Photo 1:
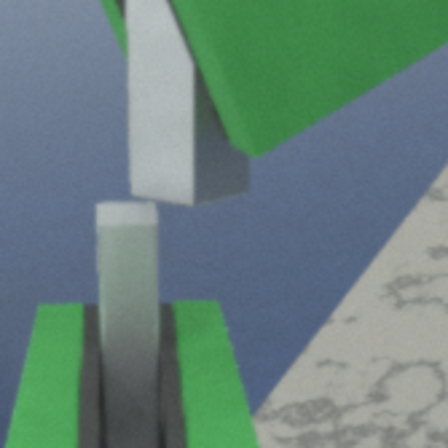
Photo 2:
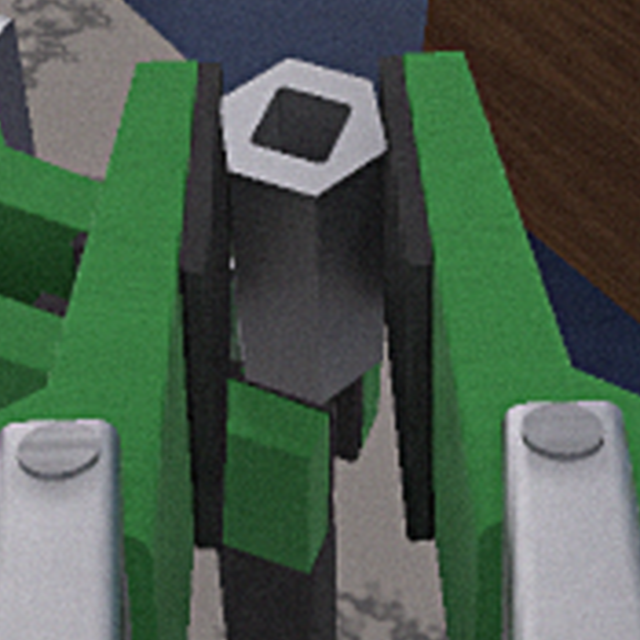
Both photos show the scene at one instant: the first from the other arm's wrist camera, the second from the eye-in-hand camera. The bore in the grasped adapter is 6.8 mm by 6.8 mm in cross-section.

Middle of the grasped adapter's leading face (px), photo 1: [188, 183]
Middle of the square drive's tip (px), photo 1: [126, 213]
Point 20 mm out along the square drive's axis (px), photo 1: [122, 27]
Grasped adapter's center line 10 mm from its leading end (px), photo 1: [188, 97]
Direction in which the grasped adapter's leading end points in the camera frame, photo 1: [0.01, 0.92, 0.39]
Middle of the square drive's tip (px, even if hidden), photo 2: [259, 254]
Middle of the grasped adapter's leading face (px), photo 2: [308, 336]
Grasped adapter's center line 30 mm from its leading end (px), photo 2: [301, 125]
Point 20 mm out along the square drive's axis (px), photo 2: [251, 118]
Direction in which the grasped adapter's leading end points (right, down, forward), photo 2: [0.01, 0.73, 0.68]
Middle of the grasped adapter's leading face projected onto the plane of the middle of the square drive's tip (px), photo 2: [308, 337]
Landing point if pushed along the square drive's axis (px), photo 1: [188, 185]
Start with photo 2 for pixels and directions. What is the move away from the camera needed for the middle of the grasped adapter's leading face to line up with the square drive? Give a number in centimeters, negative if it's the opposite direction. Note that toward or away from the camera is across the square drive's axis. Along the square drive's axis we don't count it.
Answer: 0.98
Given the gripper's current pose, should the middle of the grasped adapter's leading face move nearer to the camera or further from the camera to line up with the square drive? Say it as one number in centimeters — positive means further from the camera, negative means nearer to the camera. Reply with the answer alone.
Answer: 0.98
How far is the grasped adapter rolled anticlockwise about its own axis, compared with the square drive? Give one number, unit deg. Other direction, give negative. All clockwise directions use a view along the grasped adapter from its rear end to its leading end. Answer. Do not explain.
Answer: 0
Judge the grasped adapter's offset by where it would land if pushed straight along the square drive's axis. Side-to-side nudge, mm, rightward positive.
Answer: -4.4 mm
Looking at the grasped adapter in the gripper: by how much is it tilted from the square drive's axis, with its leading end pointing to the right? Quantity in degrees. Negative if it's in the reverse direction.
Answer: 0
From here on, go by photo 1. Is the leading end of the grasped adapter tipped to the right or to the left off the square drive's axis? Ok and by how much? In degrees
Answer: 0°
